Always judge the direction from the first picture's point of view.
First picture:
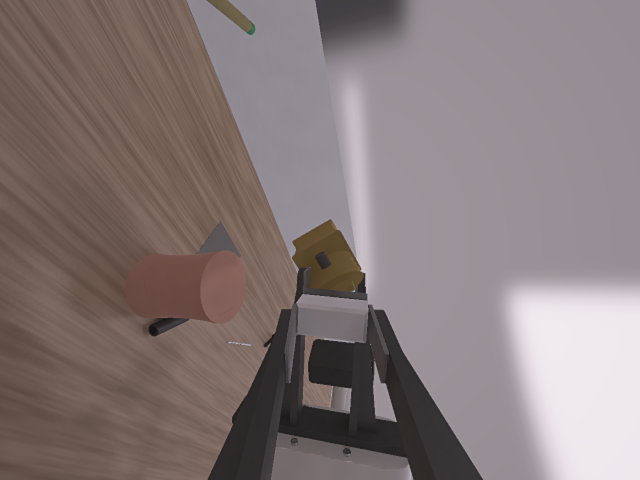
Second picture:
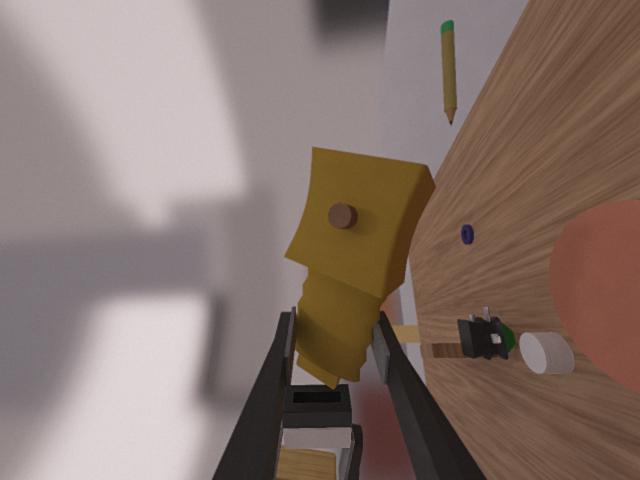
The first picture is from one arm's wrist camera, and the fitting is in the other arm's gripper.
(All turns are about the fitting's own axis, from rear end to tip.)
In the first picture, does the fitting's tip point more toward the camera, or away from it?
toward

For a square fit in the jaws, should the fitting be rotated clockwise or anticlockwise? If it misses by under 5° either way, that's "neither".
clockwise
